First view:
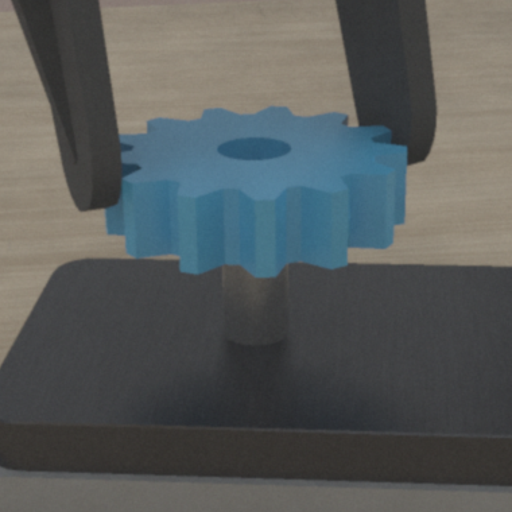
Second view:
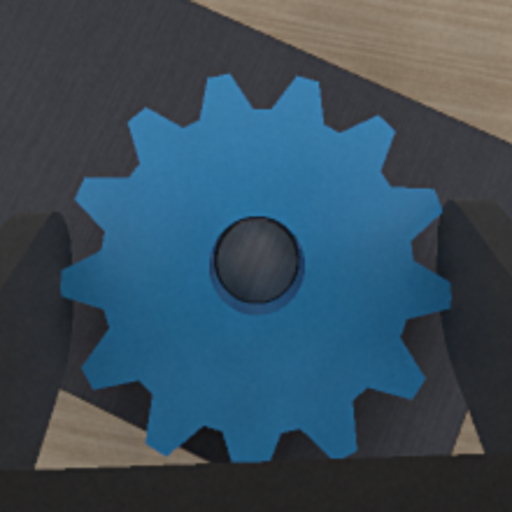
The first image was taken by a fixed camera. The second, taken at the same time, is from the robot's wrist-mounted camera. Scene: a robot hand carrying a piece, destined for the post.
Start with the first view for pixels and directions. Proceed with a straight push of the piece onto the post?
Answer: Yes. It's lined up and straight, so slide it straight on.
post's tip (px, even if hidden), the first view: (254, 222)
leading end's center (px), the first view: (255, 219)
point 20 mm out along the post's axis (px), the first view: (252, 113)
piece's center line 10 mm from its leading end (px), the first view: (254, 166)
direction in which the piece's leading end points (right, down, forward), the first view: [0.01, 0.90, 0.43]
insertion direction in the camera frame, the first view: [0.01, 0.90, 0.43]
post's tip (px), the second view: (257, 260)
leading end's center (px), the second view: (256, 259)
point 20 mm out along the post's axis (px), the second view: (257, 270)
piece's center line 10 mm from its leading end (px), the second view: (257, 263)
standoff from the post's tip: 0.6 mm
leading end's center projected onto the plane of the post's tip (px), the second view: (256, 259)
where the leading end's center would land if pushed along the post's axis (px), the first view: (255, 223)
